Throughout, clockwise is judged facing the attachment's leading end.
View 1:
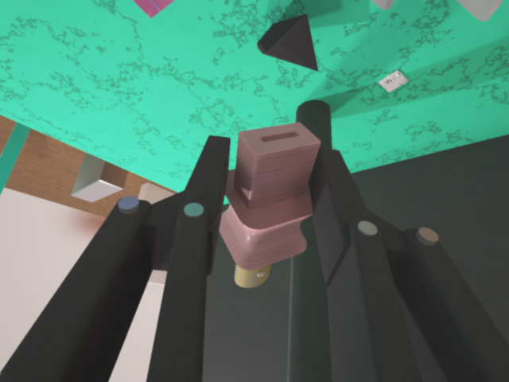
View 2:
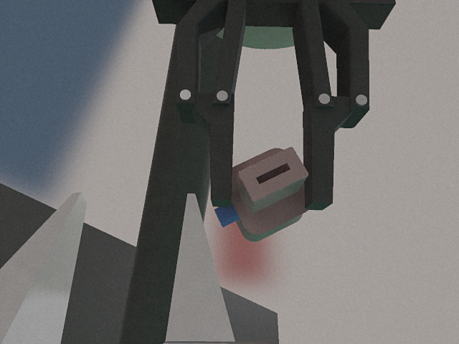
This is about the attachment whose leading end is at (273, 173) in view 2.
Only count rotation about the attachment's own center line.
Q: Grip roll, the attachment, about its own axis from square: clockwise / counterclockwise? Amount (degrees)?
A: Counterclockwise, 28°
